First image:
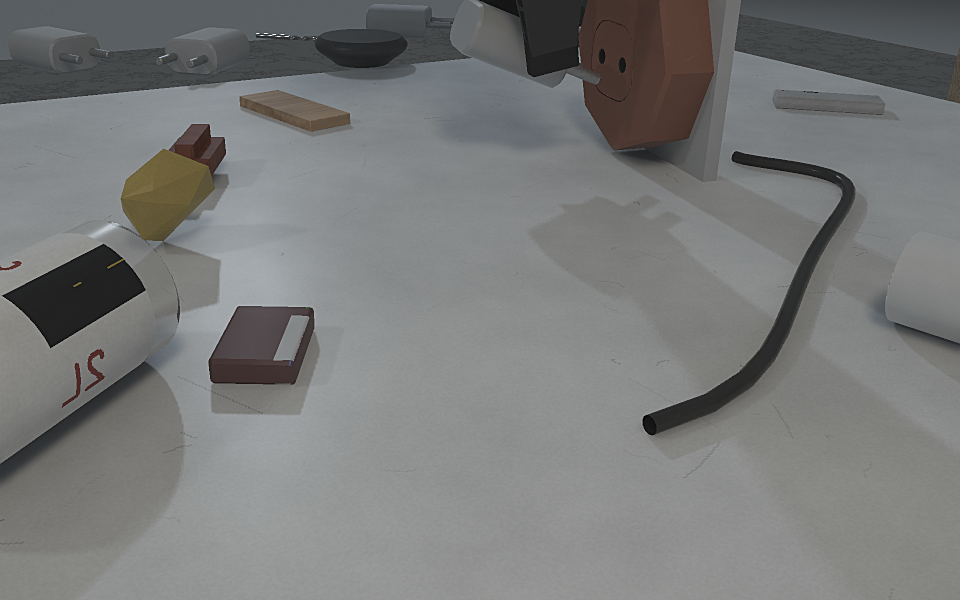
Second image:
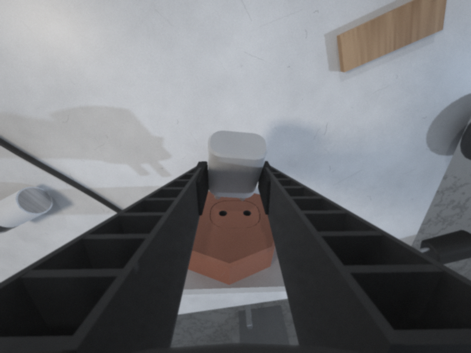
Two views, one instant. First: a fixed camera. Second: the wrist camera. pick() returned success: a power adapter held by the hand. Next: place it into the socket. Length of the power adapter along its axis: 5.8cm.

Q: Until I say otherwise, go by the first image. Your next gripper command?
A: Swing the power adapter's tail end 22° toward the bottom of the picture, pivoting on its tip. Roll it 2° counterclockwise, as seen from its tail end. Move the power adapter 5 mm toward the top of the picture and 3 mm to the far side. Then guide it straight in.
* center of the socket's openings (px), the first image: [611, 60]
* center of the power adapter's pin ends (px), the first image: [590, 74]
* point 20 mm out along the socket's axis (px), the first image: [568, 62]
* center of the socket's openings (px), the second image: [235, 213]
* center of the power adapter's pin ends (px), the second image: [229, 198]
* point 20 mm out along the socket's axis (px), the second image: [235, 192]
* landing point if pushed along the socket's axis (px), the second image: [229, 209]
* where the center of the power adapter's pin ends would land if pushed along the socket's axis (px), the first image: [615, 73]
